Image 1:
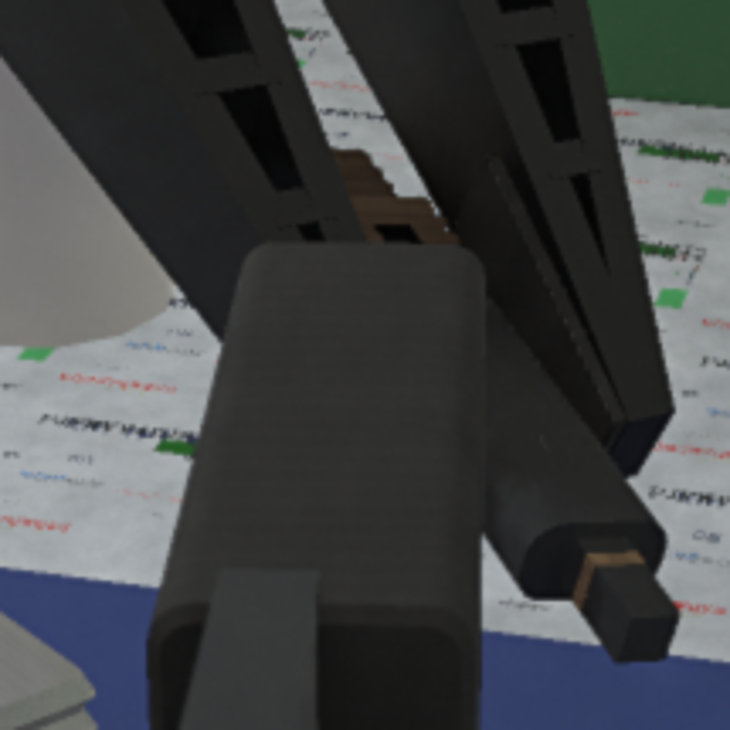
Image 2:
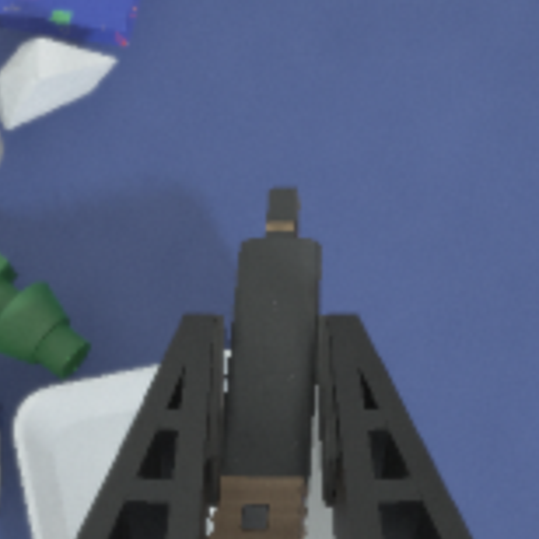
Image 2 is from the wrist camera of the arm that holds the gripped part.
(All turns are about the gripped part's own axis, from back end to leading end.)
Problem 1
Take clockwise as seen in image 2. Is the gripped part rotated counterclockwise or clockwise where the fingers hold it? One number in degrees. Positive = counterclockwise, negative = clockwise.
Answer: 10
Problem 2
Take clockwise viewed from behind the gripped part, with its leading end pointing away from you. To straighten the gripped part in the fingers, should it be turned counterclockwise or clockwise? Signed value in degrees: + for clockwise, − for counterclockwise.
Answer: 10
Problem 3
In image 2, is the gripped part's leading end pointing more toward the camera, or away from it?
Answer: away
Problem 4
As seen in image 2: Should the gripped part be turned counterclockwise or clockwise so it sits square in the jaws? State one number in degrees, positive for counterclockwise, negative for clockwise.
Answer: -10
